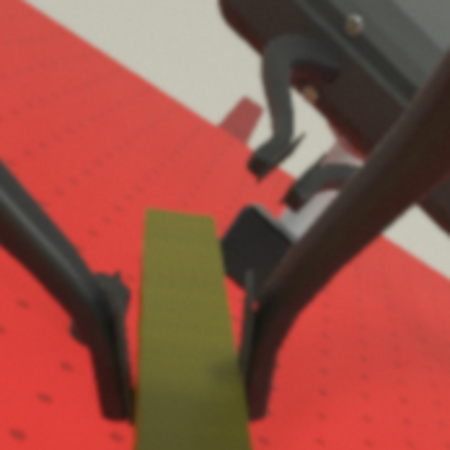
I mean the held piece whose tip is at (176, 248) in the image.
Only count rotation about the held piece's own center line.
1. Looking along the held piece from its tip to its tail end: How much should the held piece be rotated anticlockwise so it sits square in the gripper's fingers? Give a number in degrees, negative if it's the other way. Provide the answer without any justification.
-7

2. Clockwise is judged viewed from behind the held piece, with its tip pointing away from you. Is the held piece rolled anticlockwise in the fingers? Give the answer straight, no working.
no
